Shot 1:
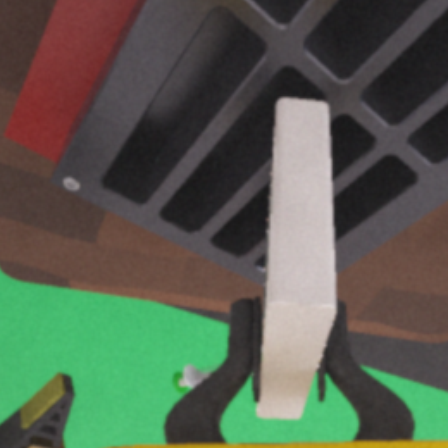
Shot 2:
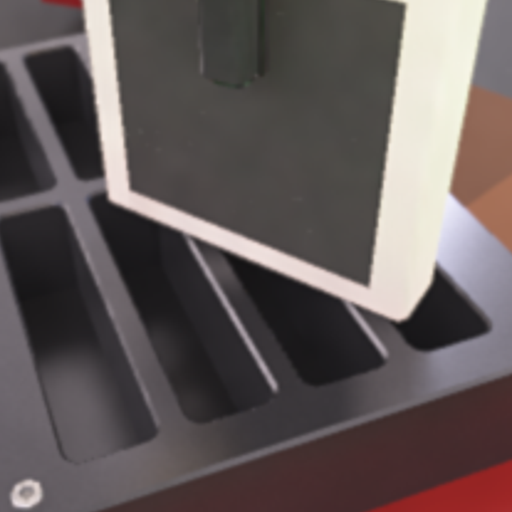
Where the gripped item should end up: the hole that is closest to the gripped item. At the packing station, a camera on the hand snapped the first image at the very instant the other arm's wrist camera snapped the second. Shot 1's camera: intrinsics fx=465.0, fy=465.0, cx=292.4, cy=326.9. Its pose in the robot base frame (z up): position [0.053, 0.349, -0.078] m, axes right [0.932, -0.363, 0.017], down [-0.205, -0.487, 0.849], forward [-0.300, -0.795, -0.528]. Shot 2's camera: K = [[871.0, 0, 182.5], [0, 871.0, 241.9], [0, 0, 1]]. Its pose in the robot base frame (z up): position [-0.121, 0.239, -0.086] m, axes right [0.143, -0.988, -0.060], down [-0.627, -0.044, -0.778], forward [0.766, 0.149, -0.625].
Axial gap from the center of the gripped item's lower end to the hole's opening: 1.8 mm
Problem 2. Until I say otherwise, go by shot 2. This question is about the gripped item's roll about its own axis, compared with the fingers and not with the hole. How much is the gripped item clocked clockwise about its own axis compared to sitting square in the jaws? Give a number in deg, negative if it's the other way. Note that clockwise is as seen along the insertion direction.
6
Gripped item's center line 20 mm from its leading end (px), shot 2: (260, 153)
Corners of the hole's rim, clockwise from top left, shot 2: (174, 172), (237, 157), (390, 361), (308, 388)
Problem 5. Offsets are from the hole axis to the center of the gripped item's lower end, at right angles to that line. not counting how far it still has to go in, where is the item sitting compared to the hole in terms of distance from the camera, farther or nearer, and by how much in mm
farther, 3.5 mm
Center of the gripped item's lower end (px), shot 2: (259, 235)
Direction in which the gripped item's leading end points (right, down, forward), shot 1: [0.01, -0.87, 0.50]
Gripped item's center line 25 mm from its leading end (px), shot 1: (290, 255)
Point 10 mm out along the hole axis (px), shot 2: (267, 213)
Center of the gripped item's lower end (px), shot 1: (291, 194)
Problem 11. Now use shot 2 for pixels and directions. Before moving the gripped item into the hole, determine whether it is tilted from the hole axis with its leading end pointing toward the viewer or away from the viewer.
Away
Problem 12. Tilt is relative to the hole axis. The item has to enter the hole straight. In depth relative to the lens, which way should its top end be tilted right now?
Away from the lens
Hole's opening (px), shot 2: (267, 254)
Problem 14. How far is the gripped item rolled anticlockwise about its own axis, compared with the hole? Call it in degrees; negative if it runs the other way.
36
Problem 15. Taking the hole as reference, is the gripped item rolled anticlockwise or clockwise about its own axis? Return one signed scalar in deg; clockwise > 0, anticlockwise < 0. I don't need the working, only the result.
-36
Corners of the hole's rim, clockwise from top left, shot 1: (208, 242), (343, 111), (379, 142), (241, 259)
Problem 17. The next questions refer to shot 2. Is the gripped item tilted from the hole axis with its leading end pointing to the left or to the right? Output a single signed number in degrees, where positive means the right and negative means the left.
-1
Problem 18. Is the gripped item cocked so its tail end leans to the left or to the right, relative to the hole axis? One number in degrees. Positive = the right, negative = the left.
1
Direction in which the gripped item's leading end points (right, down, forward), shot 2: [0.05, 0.75, 0.66]
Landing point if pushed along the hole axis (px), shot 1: (291, 191)
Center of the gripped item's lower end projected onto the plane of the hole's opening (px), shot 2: (259, 242)
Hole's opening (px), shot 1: (283, 198)
